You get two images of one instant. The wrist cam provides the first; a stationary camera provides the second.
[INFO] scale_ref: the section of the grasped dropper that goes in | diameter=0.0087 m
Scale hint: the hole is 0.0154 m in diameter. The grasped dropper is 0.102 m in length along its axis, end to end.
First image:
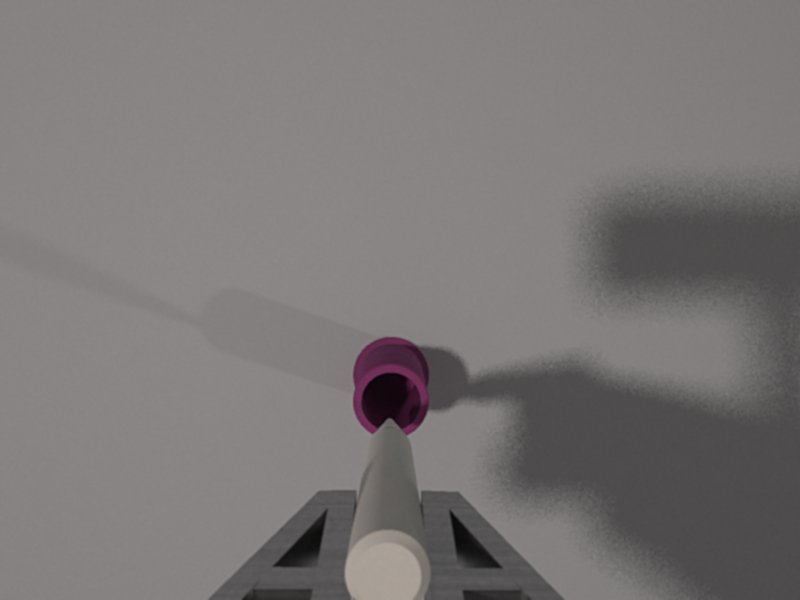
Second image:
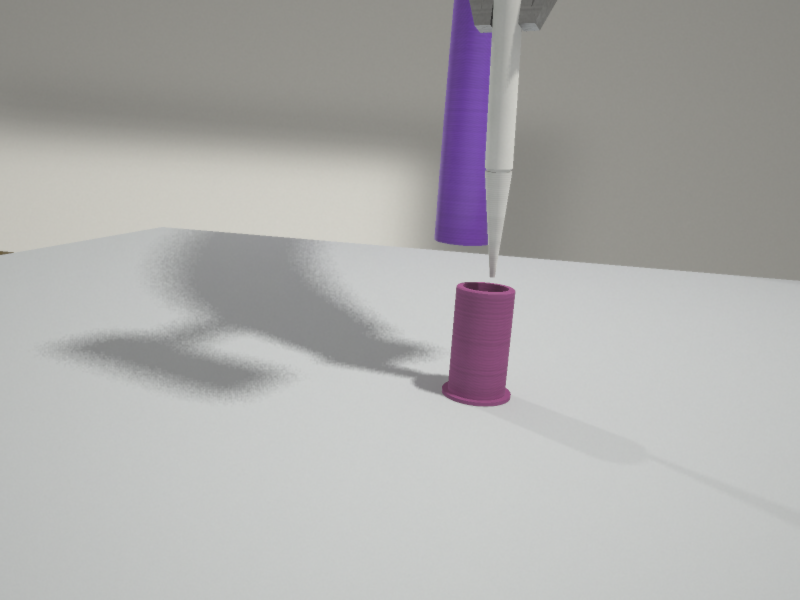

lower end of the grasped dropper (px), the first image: (389, 421)
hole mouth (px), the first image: (391, 401)
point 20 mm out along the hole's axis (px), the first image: (390, 422)
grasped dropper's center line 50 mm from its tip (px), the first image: (389, 465)
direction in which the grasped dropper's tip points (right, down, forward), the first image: [-0.01, 0.03, 1.00]
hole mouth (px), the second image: (485, 287)
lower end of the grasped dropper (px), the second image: (492, 277)
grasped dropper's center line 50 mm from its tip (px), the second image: (501, 123)
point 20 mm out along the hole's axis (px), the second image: (491, 227)
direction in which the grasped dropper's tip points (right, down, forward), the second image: [-0.01, 0.95, 0.30]
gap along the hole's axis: 3.0 mm
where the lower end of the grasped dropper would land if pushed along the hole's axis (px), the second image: (491, 285)
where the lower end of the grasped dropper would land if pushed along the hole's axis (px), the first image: (389, 418)

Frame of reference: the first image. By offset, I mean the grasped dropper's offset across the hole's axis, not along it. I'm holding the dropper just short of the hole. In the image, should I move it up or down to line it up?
up

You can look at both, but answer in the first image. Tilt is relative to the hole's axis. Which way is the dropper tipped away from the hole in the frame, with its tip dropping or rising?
dropping
